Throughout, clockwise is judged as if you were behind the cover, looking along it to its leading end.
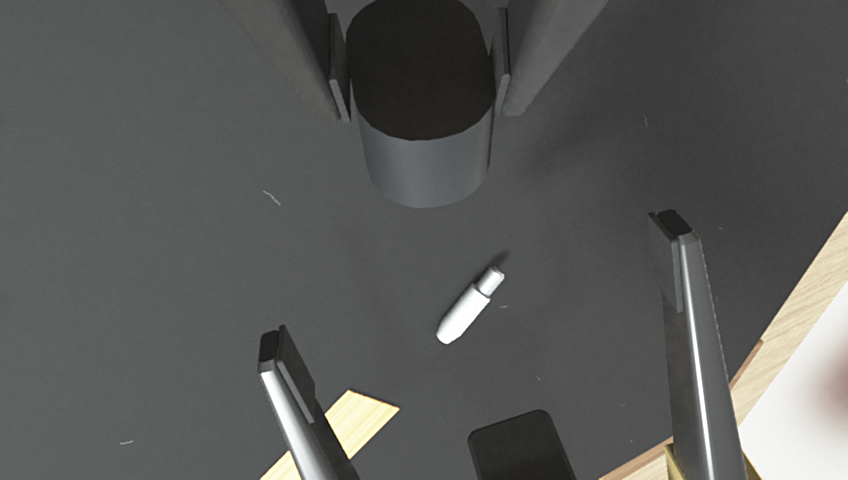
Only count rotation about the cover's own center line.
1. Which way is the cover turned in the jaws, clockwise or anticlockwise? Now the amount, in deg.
Anticlockwise, 8 degrees

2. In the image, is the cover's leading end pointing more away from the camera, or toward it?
Away
